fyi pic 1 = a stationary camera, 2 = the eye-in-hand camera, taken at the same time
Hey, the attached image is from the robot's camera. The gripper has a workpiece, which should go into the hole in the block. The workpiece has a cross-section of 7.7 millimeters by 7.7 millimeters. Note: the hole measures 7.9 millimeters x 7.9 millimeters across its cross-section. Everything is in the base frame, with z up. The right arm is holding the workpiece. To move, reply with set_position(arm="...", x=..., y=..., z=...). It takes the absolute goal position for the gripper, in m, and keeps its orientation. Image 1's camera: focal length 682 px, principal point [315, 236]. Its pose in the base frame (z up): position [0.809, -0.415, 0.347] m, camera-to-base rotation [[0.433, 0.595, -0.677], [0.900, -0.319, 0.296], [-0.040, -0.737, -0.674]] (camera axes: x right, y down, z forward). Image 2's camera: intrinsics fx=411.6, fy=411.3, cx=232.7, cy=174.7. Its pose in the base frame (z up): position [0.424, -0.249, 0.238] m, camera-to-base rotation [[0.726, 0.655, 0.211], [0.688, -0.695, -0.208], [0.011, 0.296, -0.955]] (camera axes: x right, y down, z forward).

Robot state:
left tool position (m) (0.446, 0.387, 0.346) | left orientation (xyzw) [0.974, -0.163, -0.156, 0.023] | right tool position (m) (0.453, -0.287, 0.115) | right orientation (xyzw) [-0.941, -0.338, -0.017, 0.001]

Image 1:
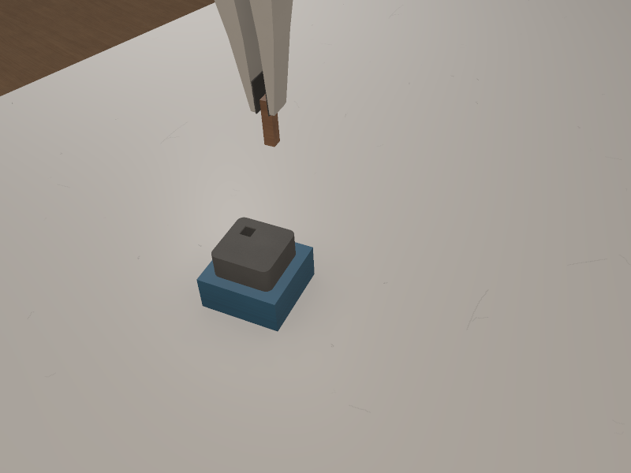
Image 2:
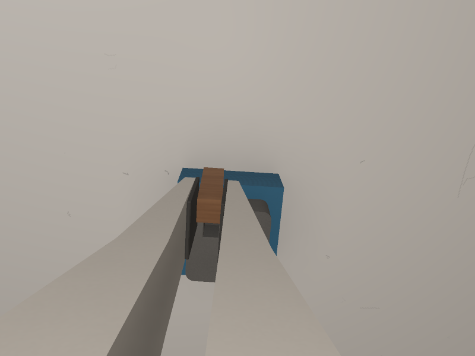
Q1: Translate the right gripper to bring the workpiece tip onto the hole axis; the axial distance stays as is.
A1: set_position(arm="right", x=0.480, y=-0.320, z=0.115)

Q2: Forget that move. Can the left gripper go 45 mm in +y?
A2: set_position(arm="left", x=0.446, y=0.432, z=0.346)

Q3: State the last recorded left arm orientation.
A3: [0.974, -0.163, -0.156, 0.023]
